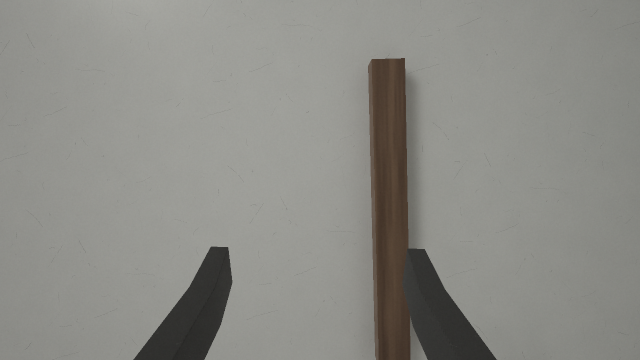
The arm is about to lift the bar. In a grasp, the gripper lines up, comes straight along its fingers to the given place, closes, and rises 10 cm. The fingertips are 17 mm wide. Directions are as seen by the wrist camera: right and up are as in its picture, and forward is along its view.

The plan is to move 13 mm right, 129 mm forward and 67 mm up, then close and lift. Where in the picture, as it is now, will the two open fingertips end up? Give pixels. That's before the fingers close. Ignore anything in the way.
(290, 129) and (385, 130)

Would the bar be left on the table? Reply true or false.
true

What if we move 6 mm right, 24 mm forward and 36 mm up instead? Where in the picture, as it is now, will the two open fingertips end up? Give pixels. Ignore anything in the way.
(257, 170) and (407, 171)

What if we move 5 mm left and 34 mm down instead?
(215, 357) and (389, 359)
